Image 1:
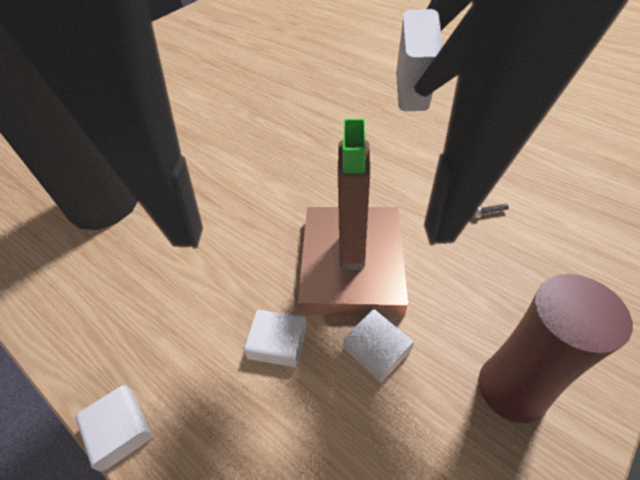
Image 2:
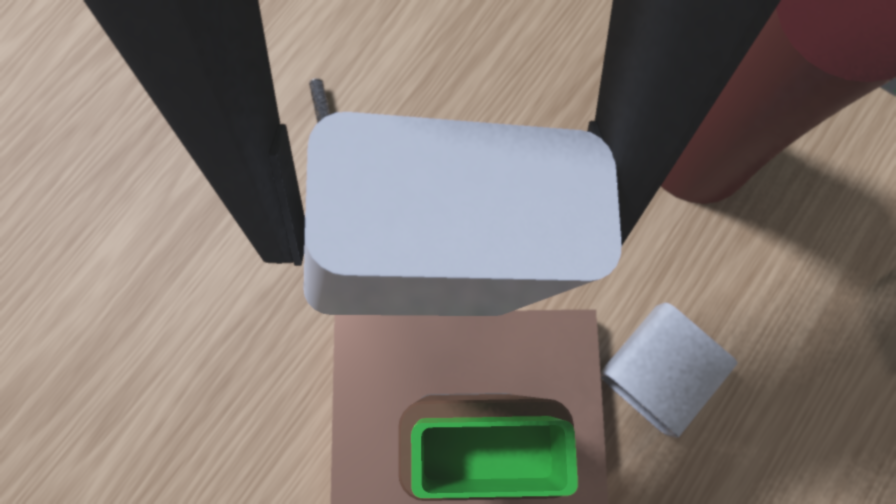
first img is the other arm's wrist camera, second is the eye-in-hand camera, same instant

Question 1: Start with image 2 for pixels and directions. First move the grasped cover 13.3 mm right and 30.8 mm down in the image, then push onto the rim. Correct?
No. Swing the grasped cover's back end 12° left, pivoting on its leading end. Then make that move, and slide it straight on.
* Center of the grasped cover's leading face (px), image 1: x=412, y=88
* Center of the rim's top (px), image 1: x=354, y=133
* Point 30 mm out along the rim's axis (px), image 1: x=355, y=84
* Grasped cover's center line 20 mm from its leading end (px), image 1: x=418, y=57
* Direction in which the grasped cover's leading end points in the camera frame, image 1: [0.06, 0.45, 0.89]
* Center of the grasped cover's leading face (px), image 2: x=413, y=261
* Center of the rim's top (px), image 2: x=493, y=458
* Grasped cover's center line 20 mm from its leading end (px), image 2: x=441, y=230
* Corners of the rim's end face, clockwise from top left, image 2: x=411, y=423, x=574, y=420, x=578, y=495, x=411, y=498
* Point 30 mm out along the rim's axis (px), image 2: x=513, y=485
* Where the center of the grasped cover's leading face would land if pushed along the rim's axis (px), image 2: x=418, y=281
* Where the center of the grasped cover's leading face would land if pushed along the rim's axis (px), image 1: x=408, y=119
